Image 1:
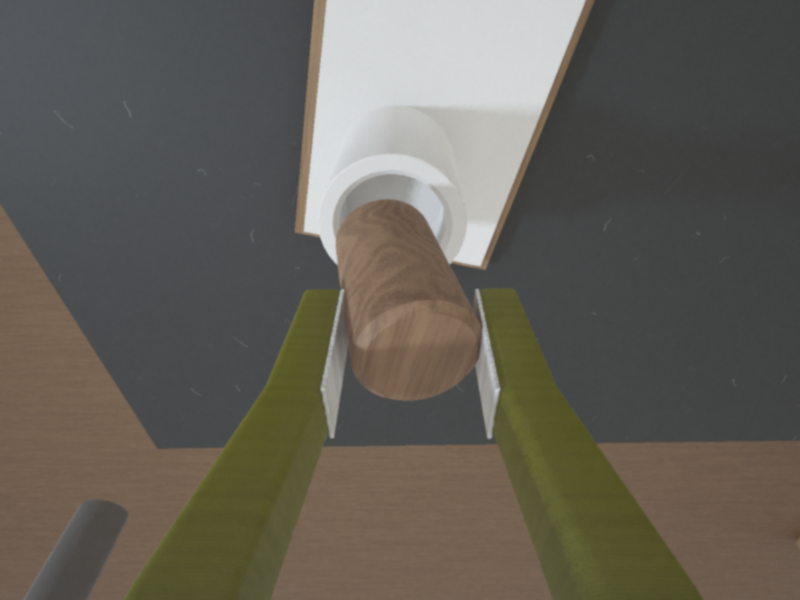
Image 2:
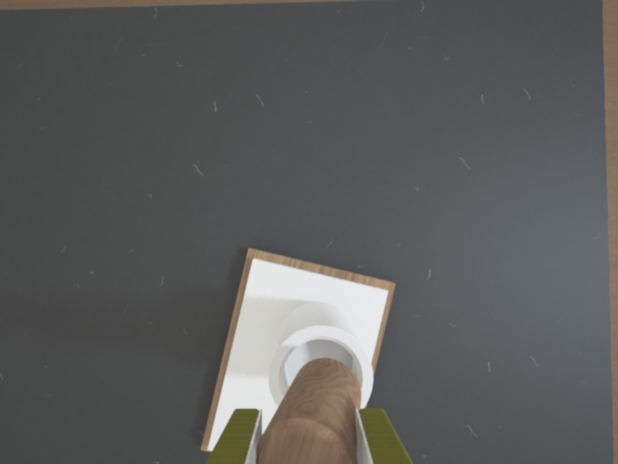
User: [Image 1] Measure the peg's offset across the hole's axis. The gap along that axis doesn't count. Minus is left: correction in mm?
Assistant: 2.6 mm
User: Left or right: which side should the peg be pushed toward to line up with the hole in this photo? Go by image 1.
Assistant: right
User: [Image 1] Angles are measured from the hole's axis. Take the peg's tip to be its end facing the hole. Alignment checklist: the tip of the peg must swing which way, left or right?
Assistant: right
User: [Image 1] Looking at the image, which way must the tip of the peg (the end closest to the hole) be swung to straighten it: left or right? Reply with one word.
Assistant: right
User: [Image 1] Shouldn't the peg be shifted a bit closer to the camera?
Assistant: No
